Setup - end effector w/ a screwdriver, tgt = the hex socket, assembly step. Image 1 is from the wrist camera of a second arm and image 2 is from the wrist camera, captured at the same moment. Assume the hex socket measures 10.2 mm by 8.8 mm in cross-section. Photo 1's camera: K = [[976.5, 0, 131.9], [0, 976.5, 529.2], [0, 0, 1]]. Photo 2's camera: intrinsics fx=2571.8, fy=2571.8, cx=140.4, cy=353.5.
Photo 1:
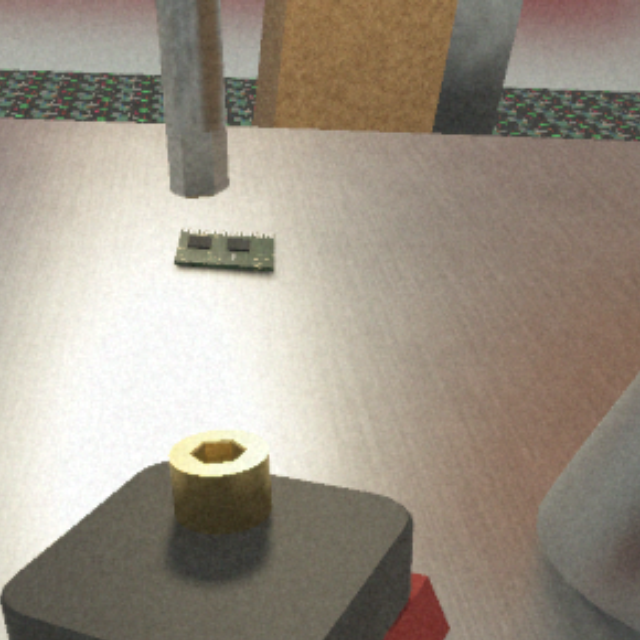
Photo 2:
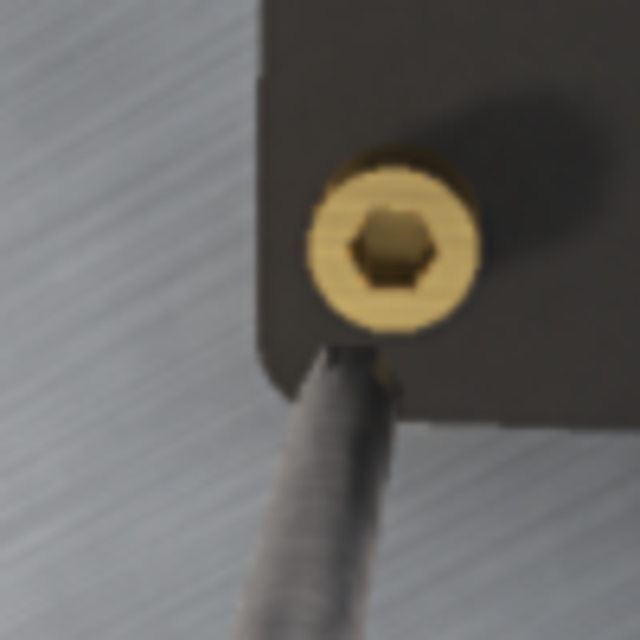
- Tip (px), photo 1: [200, 192]
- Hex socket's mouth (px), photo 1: [218, 451]
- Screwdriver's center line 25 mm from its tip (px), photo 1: [189, 22]
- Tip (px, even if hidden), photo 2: [352, 385]
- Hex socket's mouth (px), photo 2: [393, 251]
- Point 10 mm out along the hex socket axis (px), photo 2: [388, 275]
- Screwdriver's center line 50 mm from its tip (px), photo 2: [311, 577]
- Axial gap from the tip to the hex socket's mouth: 47.1 mm
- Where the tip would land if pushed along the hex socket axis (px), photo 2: [381, 252]
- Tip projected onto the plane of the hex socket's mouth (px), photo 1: [220, 448]
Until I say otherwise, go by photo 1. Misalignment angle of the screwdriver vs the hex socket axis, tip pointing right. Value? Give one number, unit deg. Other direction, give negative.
-1
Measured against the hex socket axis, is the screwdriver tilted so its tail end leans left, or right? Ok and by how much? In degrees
Right, 1°
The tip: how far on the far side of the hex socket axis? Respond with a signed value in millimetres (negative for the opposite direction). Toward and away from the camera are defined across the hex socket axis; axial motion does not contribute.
1.3
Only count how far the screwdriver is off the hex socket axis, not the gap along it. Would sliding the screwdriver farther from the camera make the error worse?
Yes
